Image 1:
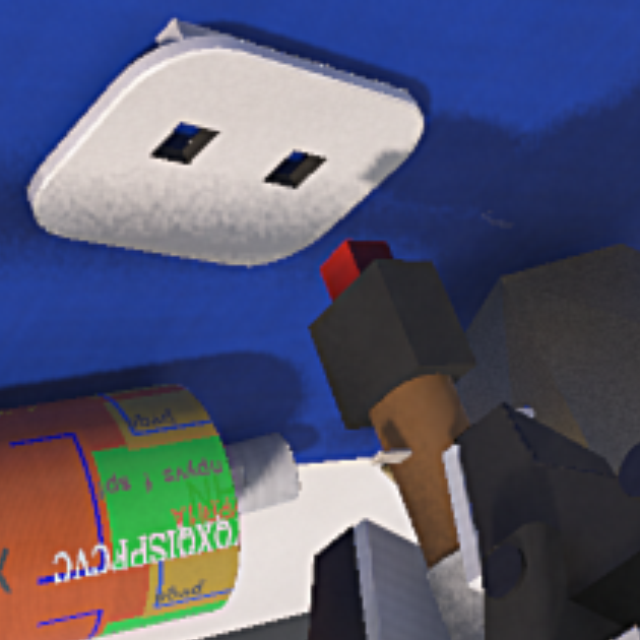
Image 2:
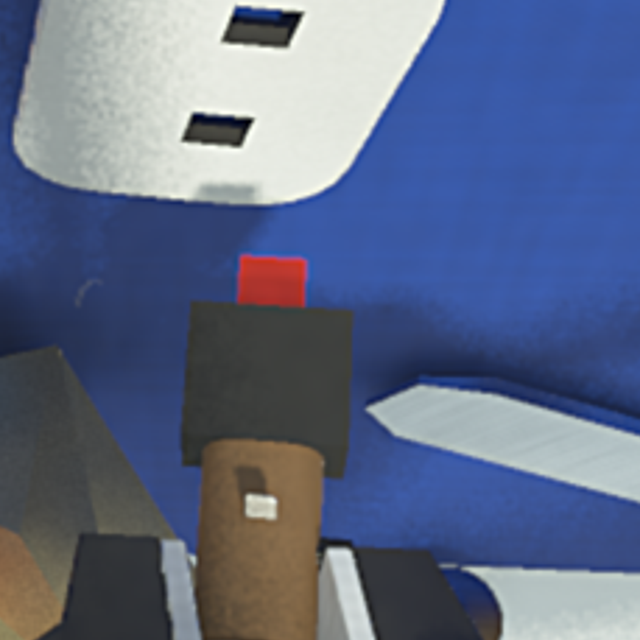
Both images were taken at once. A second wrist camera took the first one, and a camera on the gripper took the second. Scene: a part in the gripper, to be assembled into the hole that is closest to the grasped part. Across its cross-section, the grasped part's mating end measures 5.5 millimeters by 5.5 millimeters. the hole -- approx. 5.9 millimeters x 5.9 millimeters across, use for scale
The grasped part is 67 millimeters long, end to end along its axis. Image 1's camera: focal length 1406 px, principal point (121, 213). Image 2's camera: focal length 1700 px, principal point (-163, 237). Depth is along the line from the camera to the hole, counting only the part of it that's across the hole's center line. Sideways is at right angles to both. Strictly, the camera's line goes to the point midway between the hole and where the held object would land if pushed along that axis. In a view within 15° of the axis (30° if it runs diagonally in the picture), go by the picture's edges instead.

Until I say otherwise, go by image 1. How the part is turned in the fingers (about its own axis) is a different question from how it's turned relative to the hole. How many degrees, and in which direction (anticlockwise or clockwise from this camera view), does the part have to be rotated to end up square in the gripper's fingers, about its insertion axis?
12.0°, clockwise
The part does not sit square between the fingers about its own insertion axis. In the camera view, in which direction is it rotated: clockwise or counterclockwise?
Counterclockwise
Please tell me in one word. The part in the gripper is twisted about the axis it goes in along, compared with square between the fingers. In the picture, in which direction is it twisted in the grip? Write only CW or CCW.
CCW
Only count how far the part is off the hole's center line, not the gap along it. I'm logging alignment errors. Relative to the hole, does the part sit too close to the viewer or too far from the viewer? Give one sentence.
It sits too close to the viewer.
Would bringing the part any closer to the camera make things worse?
Yes
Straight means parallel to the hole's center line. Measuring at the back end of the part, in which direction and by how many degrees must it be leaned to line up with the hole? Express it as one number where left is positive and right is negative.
-3.5°
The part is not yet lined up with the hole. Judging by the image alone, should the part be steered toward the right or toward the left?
Toward the left
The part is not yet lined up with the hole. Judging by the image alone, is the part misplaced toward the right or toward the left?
Toward the right
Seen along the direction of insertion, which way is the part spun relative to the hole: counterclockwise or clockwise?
It's spun counterclockwise.
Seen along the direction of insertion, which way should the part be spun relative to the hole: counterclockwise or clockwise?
It should be spun clockwise.
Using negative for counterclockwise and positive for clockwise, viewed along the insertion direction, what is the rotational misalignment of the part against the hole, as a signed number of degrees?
-12.1°
